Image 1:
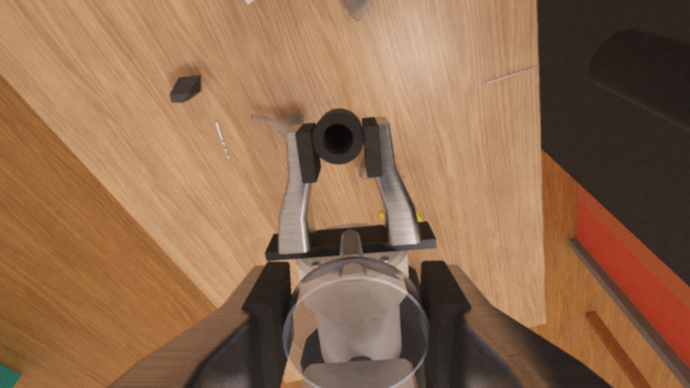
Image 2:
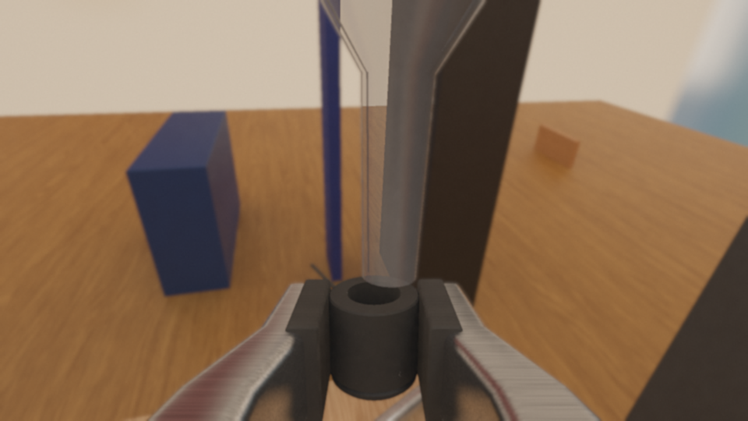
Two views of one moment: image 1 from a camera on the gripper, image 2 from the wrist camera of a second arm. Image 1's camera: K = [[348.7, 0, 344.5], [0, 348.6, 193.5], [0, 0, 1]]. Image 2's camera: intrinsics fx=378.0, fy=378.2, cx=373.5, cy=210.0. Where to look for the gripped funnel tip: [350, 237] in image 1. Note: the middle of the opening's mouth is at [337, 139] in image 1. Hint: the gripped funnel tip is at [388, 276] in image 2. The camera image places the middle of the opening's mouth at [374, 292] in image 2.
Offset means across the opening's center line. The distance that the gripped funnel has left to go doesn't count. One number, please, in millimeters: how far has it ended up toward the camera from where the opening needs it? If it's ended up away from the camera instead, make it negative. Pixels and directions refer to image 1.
-38.3 mm
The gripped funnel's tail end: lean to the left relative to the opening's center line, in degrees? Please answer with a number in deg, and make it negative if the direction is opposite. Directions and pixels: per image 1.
-2
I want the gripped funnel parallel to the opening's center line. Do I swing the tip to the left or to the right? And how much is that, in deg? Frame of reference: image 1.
2 deg right
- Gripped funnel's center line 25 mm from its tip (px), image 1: [352, 268]
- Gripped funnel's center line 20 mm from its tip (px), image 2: [395, 138]
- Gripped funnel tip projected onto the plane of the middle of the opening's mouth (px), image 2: [387, 398]
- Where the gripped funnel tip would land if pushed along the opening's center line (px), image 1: [350, 218]
